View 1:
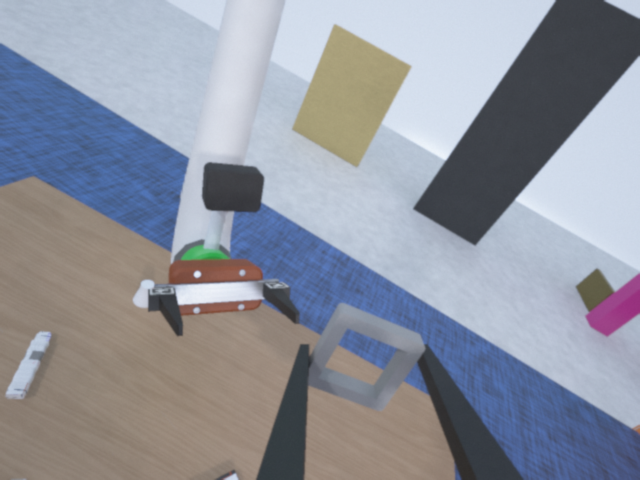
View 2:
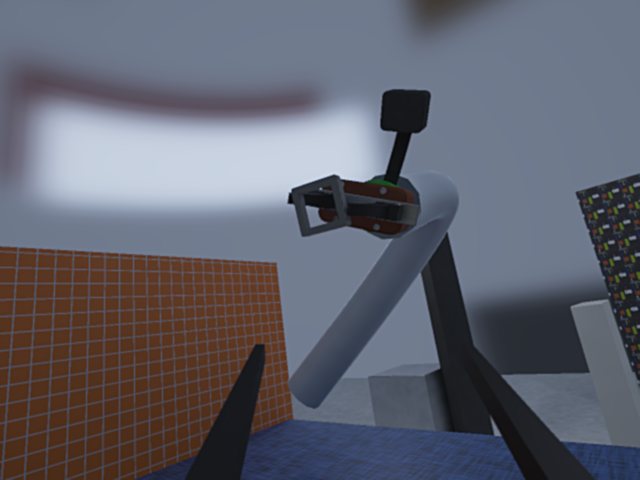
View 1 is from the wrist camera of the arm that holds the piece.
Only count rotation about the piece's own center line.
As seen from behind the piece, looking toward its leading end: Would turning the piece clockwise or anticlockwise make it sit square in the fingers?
Anticlockwise

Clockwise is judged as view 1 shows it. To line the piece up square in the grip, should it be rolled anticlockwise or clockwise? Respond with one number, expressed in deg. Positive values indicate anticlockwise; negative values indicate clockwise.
+24.7

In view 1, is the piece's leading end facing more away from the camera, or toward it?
Away

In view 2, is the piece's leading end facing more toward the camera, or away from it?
Toward

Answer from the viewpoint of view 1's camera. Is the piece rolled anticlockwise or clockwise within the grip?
Clockwise

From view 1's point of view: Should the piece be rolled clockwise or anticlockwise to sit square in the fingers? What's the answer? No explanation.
Anticlockwise
